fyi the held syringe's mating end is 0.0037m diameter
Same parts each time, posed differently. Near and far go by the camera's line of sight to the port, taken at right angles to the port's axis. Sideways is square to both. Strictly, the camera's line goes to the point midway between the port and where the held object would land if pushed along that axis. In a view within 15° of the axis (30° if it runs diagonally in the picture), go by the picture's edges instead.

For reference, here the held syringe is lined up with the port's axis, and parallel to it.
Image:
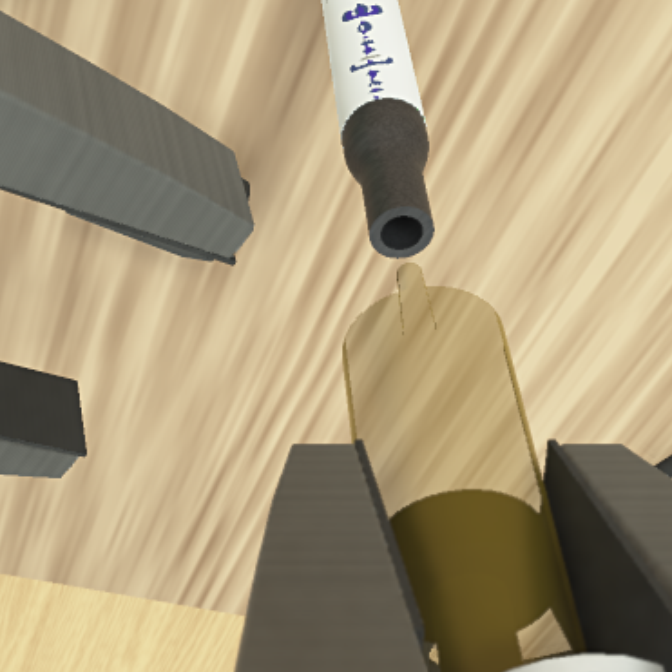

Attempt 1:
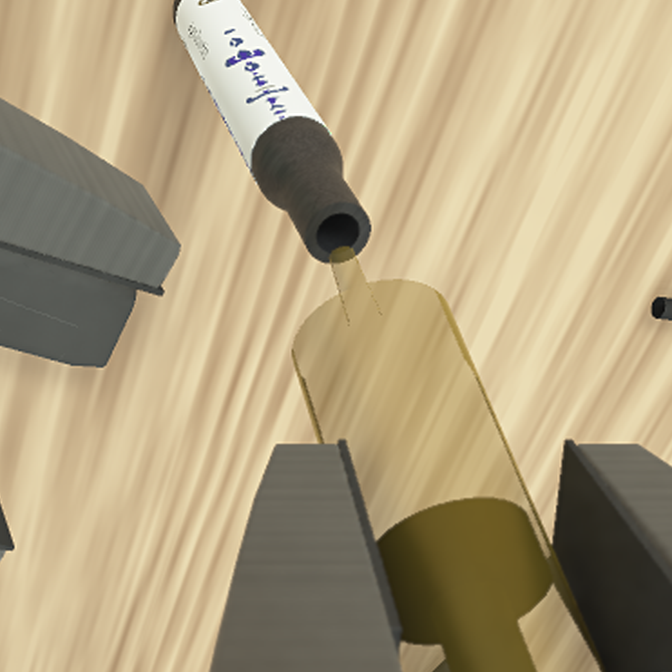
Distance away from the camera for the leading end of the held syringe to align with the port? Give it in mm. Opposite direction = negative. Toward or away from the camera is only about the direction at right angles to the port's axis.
-1.9
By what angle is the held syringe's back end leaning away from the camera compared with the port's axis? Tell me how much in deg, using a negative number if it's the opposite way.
+13
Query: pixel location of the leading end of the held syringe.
[341, 255]
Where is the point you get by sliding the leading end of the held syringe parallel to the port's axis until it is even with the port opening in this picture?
[338, 249]

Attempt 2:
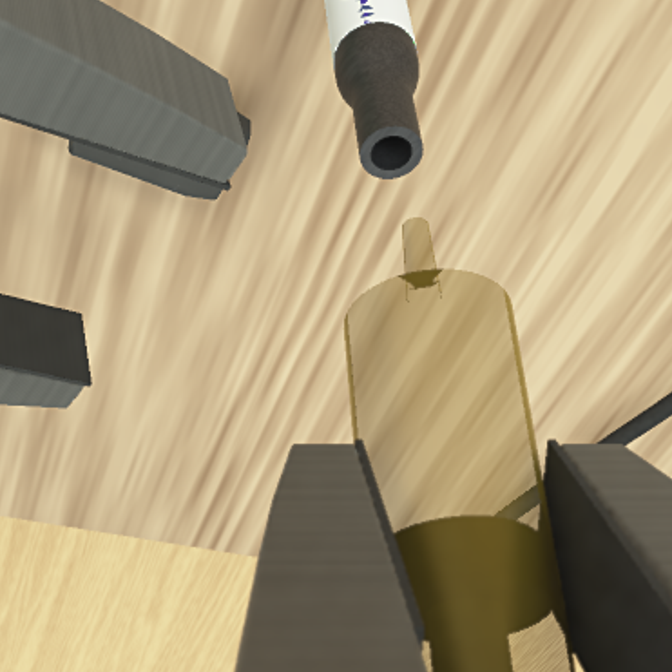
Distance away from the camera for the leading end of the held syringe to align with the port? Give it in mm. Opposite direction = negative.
+2.9
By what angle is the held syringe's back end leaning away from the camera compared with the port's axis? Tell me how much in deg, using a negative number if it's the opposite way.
+11
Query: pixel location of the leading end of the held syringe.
[415, 225]
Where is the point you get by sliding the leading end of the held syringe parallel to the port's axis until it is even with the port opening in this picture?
[397, 131]

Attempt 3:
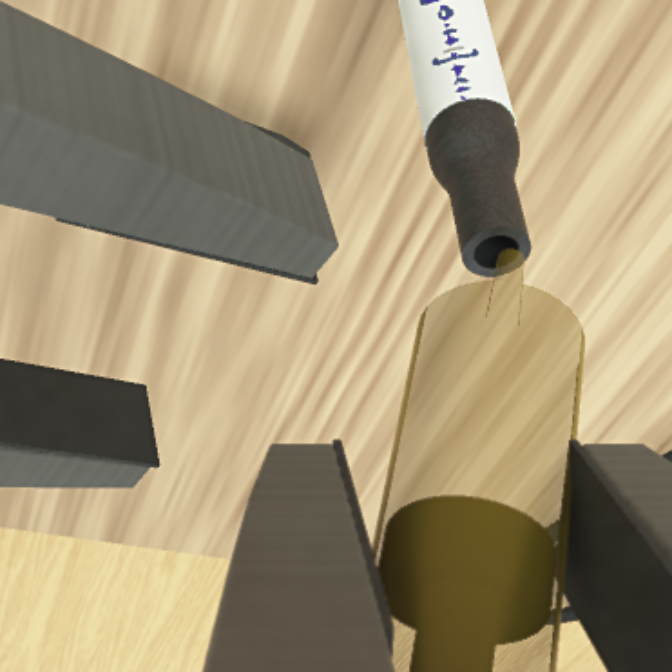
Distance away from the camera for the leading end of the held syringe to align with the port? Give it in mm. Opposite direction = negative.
-0.6
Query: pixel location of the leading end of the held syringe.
[511, 258]
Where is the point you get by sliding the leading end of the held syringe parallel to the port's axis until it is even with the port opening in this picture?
[509, 252]

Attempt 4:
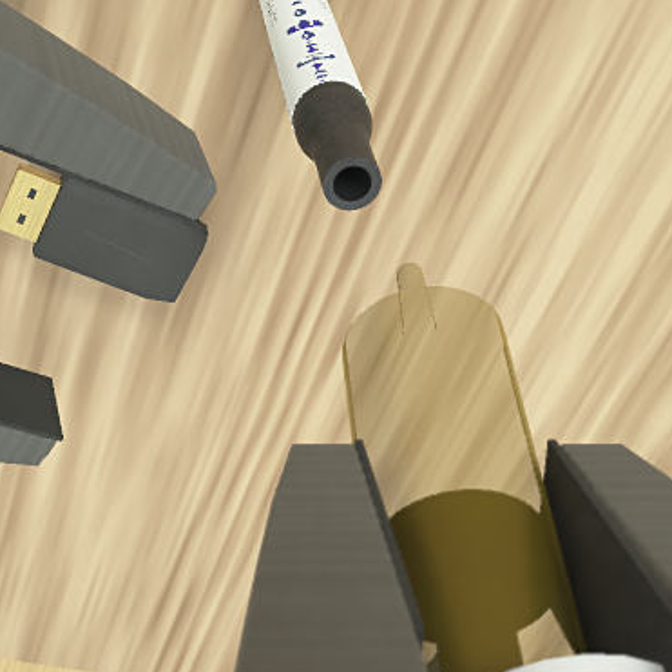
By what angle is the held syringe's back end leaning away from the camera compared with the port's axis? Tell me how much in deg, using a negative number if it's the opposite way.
+7
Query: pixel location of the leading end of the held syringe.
[408, 272]
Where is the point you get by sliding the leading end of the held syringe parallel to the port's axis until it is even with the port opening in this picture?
[376, 182]

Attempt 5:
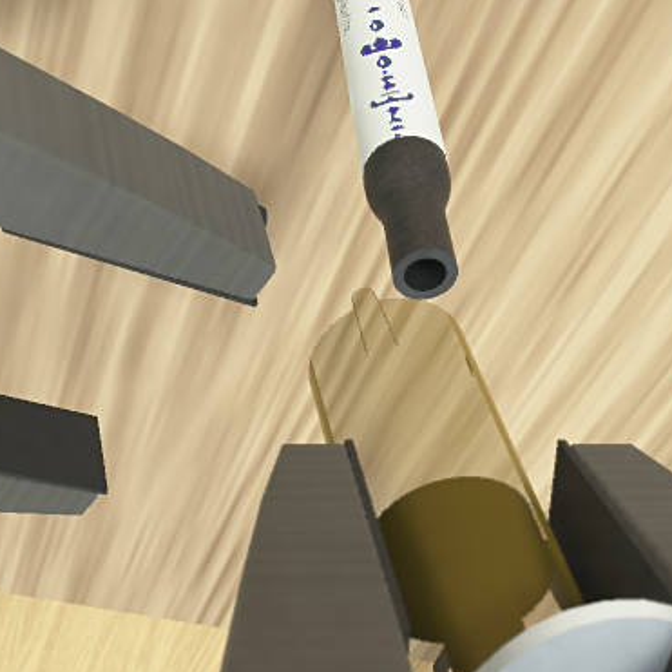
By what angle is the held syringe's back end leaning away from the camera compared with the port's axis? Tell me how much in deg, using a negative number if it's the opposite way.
-5
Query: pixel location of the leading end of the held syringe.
[363, 297]
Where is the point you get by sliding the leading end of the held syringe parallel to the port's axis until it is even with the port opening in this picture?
[361, 281]

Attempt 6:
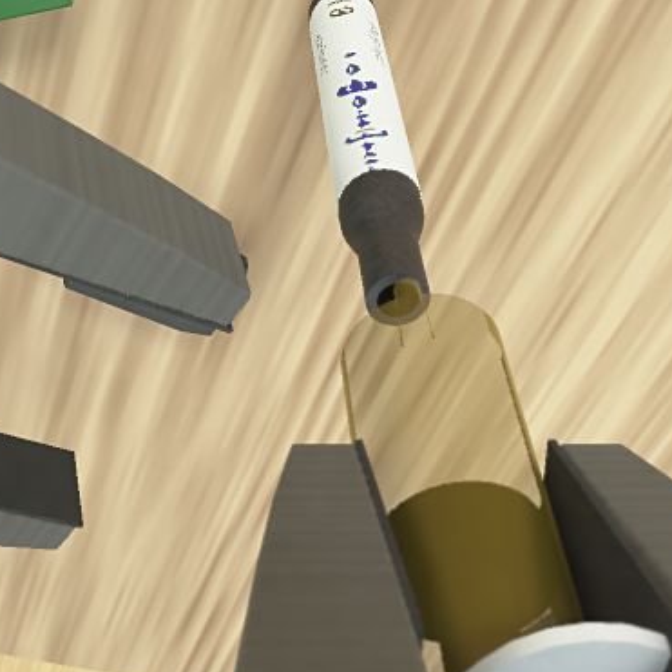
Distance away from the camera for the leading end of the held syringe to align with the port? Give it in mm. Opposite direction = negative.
+2.9
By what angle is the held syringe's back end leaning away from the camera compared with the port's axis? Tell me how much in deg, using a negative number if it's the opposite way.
0
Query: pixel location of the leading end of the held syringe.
[406, 288]
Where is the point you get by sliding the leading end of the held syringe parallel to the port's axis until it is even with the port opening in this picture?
[404, 279]

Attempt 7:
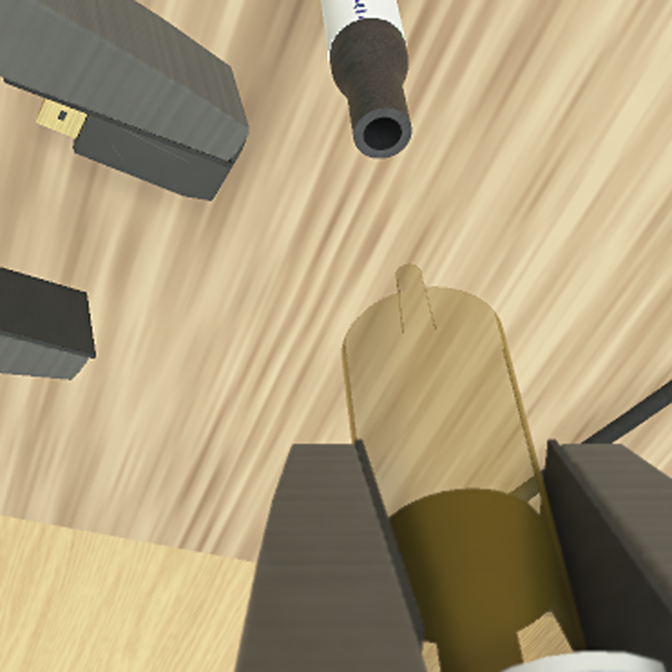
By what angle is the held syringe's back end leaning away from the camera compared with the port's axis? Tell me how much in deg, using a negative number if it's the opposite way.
0
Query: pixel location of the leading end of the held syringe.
[408, 273]
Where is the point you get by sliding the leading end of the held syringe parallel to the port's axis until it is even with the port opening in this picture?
[382, 133]
